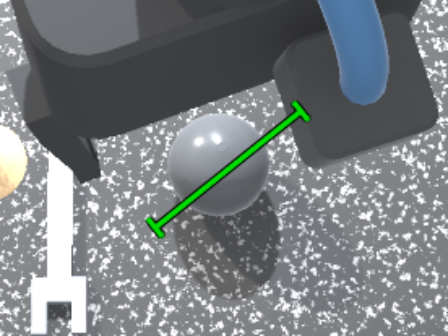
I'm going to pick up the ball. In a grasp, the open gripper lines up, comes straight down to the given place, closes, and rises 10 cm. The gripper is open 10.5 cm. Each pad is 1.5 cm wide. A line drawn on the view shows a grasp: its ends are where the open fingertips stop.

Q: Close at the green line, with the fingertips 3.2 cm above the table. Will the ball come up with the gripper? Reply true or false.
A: true
